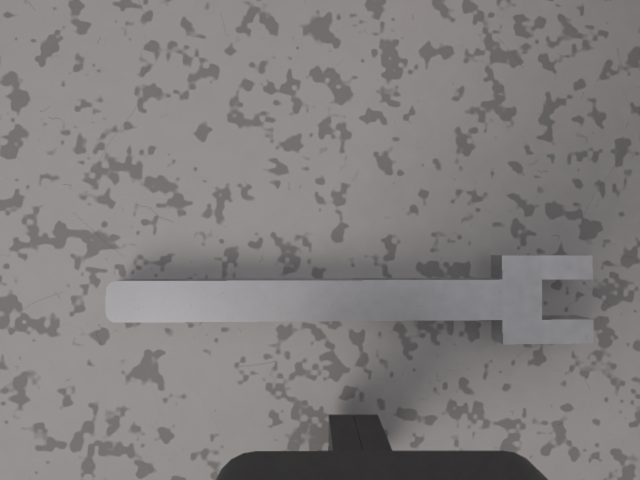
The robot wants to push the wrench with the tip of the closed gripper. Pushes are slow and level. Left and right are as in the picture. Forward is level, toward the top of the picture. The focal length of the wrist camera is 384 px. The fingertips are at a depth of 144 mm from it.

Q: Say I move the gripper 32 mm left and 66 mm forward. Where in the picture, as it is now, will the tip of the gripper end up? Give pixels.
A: (267, 265)

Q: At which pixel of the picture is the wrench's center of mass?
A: (374, 298)

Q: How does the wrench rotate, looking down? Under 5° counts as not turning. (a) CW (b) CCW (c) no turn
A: a
